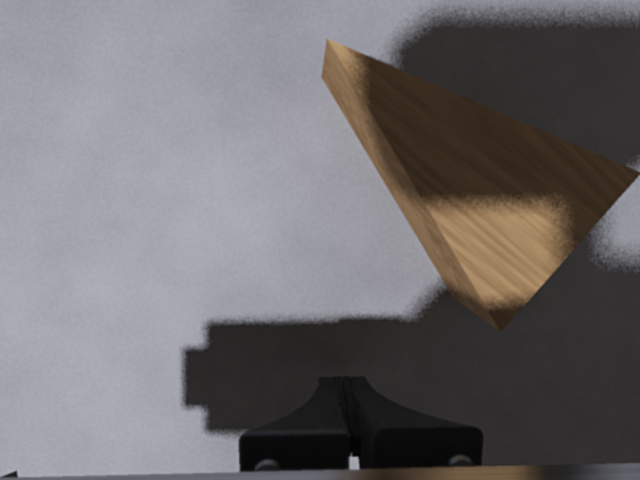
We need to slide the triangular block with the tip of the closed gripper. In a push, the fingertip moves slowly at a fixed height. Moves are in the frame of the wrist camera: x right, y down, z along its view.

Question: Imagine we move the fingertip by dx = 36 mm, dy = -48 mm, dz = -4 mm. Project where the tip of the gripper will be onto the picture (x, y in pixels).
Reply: [469, 219]

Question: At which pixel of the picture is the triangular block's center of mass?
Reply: [465, 185]

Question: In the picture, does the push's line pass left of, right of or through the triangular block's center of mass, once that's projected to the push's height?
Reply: Right of it

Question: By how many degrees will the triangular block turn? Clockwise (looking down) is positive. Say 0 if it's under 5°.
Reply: -39
